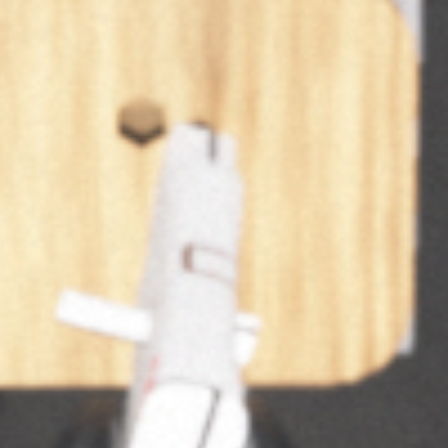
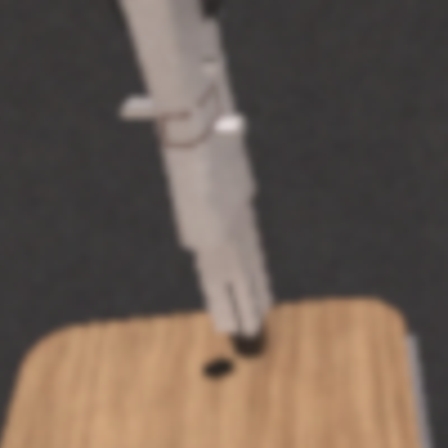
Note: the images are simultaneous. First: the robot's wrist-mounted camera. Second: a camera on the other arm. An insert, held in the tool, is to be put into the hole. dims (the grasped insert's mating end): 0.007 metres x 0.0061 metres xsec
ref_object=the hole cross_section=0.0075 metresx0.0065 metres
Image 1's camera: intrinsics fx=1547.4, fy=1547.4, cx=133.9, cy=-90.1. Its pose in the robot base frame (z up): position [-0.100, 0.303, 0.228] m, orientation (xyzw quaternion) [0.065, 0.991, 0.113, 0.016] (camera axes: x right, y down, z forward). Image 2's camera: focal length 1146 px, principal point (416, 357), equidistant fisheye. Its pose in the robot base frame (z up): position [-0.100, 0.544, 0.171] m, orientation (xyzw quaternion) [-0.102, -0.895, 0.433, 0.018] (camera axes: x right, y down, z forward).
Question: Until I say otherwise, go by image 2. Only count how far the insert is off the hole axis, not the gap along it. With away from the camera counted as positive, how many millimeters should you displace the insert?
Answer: 2 mm

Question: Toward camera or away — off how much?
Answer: 2 mm toward the camera.

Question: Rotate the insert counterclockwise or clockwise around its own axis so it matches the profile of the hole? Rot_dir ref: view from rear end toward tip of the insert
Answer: Counterclockwise

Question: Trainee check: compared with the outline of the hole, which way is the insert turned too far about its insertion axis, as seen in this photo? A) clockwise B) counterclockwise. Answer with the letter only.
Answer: A
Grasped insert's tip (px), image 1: (196, 142)
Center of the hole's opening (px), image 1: (141, 122)
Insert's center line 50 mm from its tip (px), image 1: (182, 340)
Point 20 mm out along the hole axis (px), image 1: (139, 183)
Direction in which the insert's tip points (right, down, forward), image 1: [0.07, -0.23, 0.97]
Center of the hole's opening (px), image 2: (219, 368)
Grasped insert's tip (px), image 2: (251, 349)
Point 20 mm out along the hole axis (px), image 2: (201, 281)
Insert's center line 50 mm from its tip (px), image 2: (194, 106)
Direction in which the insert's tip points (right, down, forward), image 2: [0.10, 0.77, 0.63]
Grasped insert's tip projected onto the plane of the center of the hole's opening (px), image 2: (255, 368)
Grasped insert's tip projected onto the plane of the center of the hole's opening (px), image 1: (195, 129)

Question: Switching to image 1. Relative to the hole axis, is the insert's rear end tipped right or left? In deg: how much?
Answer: Left, 3°

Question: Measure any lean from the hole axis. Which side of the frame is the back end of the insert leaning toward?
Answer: Left

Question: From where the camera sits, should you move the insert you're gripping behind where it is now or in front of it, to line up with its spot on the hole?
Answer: In front

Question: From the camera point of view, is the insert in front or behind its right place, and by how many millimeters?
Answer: Behind, 1 mm

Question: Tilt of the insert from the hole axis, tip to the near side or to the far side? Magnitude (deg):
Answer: 0°

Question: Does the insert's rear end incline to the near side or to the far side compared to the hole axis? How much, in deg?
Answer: 0°
